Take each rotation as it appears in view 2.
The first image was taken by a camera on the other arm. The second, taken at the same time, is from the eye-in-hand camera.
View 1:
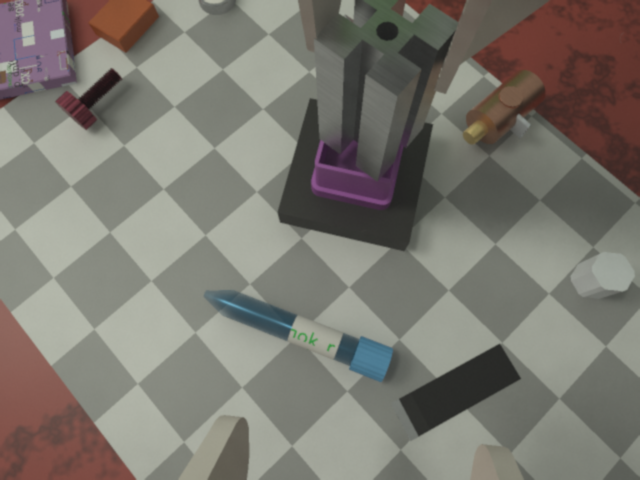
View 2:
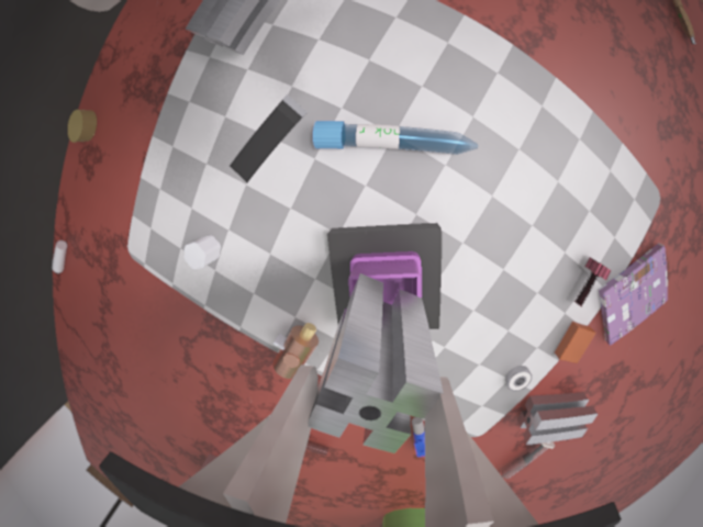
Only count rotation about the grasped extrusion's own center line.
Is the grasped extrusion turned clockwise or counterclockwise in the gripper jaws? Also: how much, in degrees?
19° clockwise
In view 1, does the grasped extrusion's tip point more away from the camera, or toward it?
away
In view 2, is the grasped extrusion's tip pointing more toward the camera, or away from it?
away
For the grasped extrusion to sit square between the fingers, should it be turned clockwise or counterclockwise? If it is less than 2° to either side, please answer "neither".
counterclockwise
